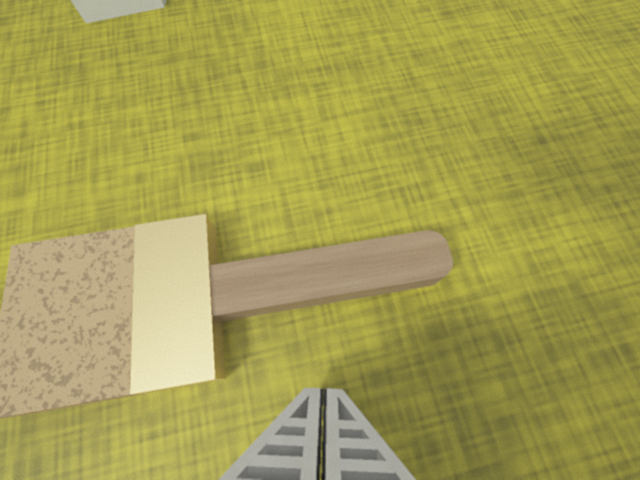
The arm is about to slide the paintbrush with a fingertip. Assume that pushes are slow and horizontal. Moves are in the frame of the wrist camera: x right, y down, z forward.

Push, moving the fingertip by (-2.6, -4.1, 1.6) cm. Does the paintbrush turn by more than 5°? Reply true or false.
true

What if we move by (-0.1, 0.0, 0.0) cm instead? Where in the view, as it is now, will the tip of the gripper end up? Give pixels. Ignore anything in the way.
(320, 399)
